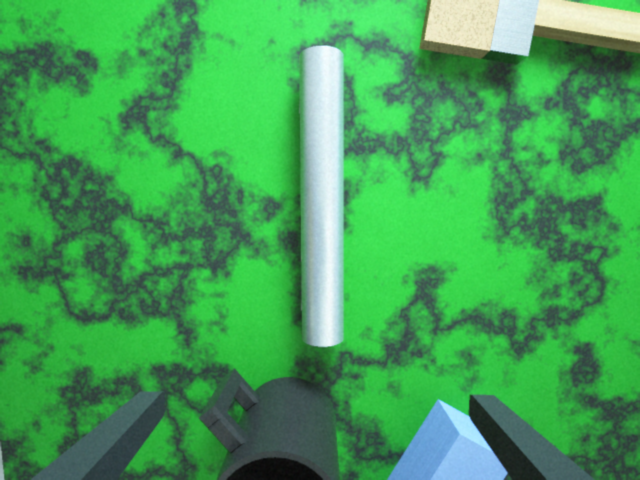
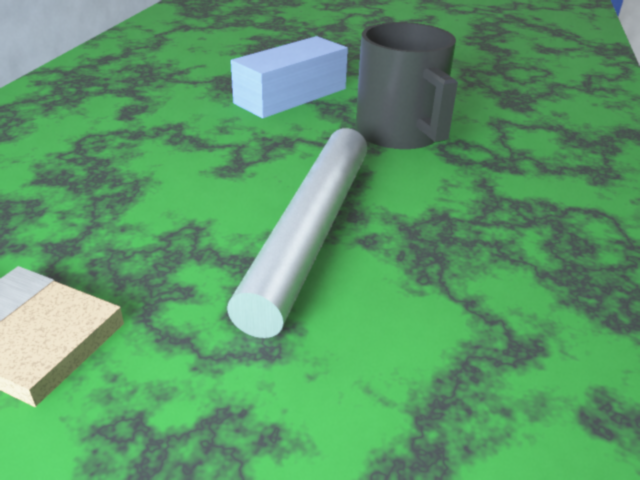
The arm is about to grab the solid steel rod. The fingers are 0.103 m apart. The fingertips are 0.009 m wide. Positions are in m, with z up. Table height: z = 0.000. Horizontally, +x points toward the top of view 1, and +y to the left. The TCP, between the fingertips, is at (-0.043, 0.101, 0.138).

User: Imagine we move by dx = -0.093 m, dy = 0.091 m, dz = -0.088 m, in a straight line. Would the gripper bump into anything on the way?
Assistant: Yes.

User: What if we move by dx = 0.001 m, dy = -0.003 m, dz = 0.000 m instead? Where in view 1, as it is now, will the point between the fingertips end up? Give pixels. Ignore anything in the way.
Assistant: (325, 401)

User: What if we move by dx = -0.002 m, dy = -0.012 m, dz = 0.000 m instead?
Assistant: (353, 409)

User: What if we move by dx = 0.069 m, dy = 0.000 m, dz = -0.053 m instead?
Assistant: (317, 203)

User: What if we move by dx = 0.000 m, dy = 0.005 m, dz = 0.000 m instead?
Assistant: (301, 403)

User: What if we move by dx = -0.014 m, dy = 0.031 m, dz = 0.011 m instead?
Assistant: (216, 466)

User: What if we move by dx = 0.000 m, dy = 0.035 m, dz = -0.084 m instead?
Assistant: (258, 321)

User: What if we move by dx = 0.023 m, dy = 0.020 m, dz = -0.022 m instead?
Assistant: (267, 315)
